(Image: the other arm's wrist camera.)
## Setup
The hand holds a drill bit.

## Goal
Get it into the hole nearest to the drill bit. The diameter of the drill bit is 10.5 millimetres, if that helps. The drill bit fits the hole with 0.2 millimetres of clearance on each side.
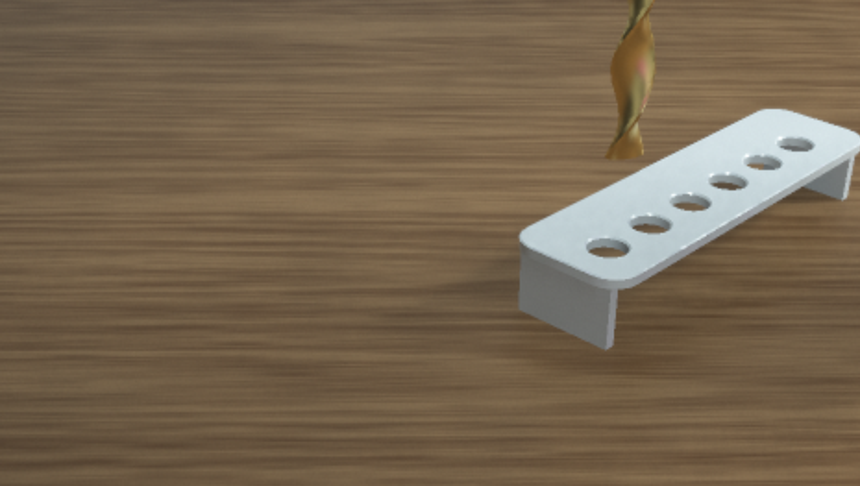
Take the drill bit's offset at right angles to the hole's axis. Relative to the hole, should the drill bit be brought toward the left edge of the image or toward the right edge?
It should be brought toward the left edge.
